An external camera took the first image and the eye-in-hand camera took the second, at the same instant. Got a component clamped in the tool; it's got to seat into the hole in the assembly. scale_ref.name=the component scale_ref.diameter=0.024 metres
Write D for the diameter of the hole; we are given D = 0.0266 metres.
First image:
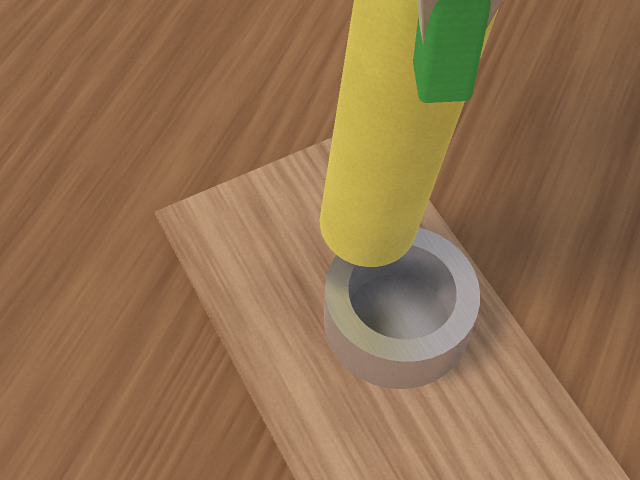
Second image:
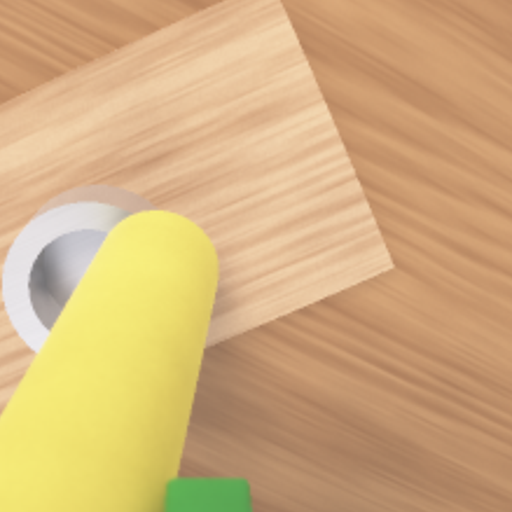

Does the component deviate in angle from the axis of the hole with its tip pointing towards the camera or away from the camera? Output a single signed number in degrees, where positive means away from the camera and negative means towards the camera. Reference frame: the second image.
-4.4

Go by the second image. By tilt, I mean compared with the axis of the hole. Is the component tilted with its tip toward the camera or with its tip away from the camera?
It's tilted 4.4° with its tip toward the camera.
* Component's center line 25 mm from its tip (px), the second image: [138, 319]

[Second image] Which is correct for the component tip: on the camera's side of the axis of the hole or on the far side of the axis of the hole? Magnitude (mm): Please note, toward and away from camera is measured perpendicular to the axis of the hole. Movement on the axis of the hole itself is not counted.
11.8 mm to the camera's side
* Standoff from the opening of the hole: 8.1 mm
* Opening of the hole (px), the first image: [402, 290]
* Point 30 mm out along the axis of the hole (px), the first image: [415, 224]
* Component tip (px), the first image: [368, 223]

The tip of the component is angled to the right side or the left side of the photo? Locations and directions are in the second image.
It is angled to the right side.
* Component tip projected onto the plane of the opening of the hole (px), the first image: [366, 240]
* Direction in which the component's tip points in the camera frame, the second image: [0.08, -0.26, 0.96]
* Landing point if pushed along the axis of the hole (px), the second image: [160, 256]
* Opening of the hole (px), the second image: [90, 290]
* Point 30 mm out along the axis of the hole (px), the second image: [68, 344]

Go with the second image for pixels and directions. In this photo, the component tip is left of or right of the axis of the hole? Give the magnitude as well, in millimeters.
11.8 mm right
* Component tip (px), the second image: [158, 268]
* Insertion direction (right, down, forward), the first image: [-0.01, 0.52, 0.85]
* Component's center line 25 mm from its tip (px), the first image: [382, 169]

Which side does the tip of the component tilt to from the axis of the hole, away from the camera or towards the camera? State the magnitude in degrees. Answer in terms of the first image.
3.6 degrees away

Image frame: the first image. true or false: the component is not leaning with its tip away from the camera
false
